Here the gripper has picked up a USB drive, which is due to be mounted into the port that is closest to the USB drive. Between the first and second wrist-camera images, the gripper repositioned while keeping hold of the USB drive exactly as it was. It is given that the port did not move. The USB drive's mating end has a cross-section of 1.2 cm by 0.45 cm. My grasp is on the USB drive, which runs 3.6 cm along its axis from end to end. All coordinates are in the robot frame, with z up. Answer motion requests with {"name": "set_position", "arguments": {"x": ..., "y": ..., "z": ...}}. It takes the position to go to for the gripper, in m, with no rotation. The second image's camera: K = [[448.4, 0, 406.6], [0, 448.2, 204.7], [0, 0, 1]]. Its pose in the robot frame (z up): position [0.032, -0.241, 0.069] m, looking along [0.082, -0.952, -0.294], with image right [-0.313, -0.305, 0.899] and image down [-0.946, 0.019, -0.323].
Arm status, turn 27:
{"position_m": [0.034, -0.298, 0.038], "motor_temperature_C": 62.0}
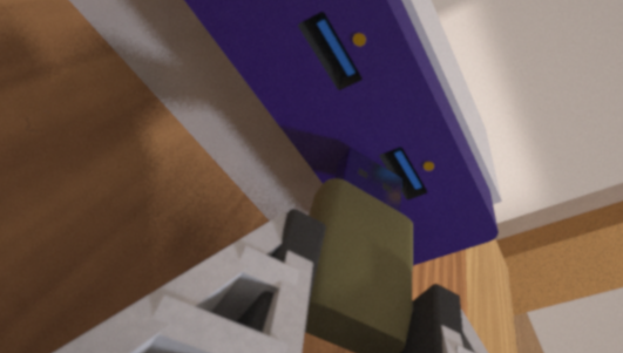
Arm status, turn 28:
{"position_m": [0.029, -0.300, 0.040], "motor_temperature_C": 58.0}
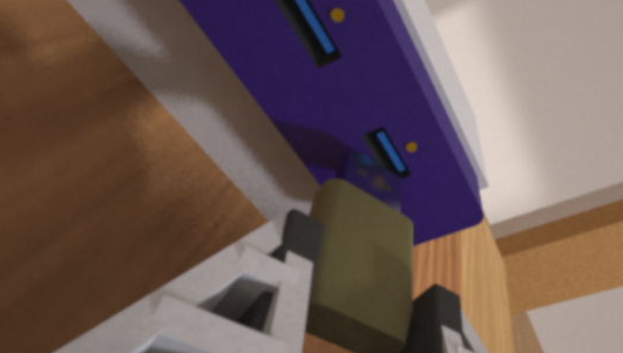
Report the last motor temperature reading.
58.0 C
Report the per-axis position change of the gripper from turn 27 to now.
[-0.005, -0.002, 0.002]
